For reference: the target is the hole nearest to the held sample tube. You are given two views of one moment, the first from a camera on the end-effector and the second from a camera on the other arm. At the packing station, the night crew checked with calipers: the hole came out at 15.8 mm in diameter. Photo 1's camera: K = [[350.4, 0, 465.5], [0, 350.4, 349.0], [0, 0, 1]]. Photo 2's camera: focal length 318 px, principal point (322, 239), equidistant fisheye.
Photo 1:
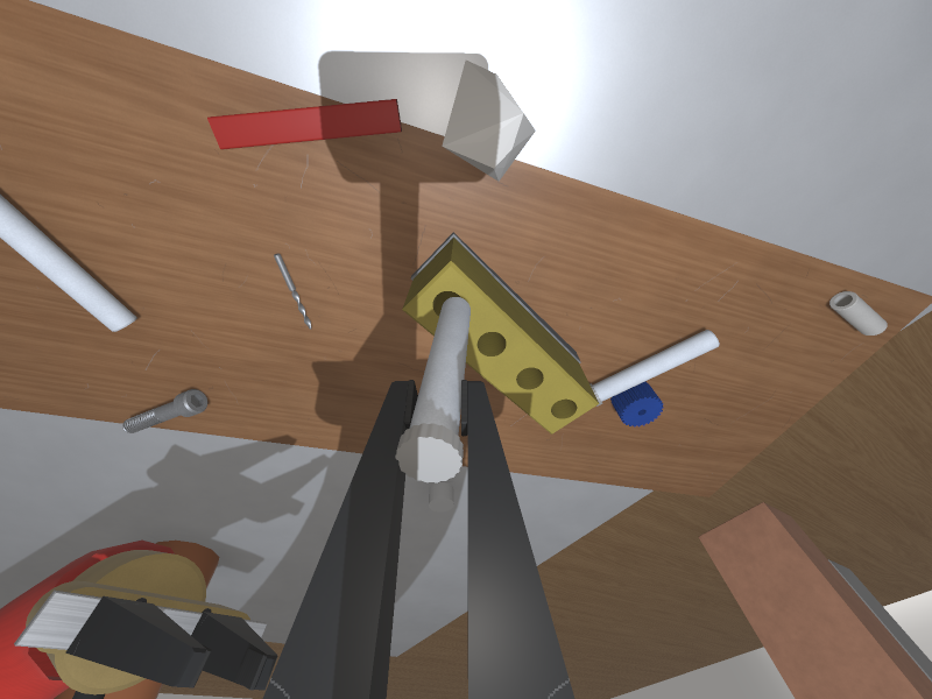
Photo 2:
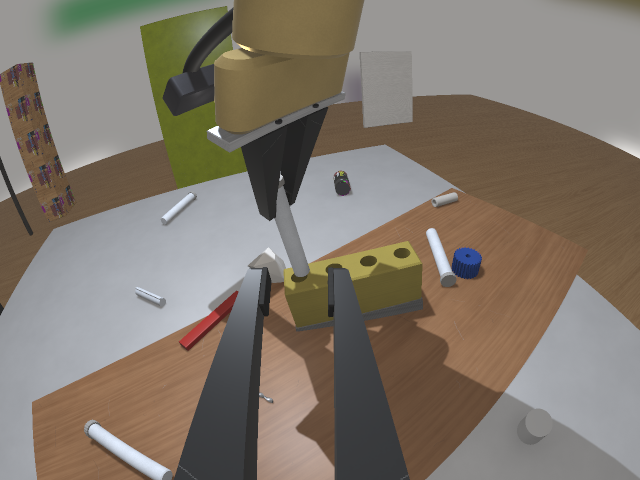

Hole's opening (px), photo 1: (448, 305)
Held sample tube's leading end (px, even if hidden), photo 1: (456, 309)
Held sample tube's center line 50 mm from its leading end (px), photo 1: (446, 365)
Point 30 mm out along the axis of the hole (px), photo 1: (445, 334)
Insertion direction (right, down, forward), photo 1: [0.00, -0.52, 0.85]
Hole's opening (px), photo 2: (299, 276)
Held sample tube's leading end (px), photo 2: (302, 272)
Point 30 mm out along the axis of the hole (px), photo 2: (291, 250)
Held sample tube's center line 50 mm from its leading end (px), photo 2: (287, 228)
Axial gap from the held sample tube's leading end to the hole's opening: 2.6 mm
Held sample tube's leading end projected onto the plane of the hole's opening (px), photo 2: (302, 274)
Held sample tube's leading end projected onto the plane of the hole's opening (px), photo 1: (456, 307)
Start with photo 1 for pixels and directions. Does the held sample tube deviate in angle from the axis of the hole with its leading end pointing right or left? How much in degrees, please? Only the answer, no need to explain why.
Right, 3°
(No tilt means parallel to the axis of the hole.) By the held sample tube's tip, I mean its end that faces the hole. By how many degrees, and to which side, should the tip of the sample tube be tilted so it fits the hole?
3° to the left
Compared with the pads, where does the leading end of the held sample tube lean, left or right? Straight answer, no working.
Right
